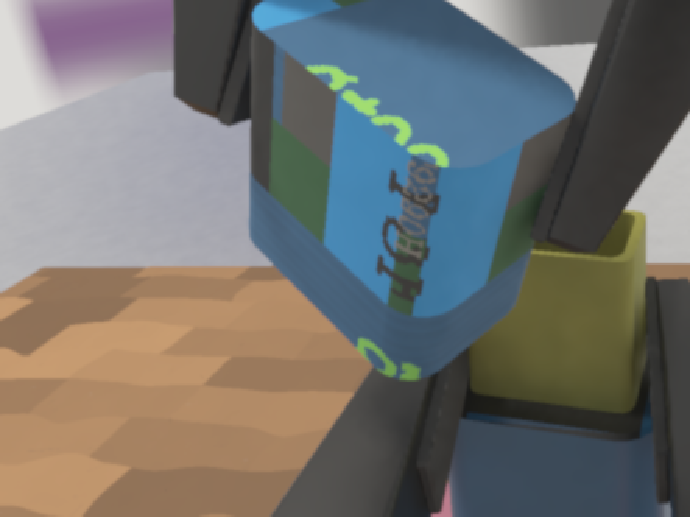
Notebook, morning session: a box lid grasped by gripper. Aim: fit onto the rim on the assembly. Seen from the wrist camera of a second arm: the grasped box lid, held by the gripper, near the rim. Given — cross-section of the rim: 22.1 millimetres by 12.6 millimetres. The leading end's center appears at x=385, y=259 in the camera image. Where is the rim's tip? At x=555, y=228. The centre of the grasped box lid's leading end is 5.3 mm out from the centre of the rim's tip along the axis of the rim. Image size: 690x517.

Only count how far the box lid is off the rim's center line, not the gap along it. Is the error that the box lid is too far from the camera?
No

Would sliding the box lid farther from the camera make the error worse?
No

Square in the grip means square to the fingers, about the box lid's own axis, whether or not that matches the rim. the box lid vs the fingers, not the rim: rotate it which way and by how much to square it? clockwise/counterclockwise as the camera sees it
counterclockwise, 23.2°

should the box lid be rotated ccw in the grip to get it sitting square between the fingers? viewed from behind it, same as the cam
yes

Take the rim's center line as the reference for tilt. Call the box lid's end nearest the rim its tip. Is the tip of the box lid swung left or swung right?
It's swung left.

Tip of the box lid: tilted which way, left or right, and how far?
12.3° to the left

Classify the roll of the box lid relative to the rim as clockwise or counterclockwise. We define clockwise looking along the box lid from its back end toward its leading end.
clockwise

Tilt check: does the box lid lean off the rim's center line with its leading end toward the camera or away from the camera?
away

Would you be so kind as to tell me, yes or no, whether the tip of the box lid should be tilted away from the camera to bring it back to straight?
No
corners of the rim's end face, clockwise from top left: x=491, y=198, x=648, y=211, x=631, y=263, x=454, y=245
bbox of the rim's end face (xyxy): [454, 198, 648, 263]
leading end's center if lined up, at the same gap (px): x=554, y=190
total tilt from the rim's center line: 22.3 deg
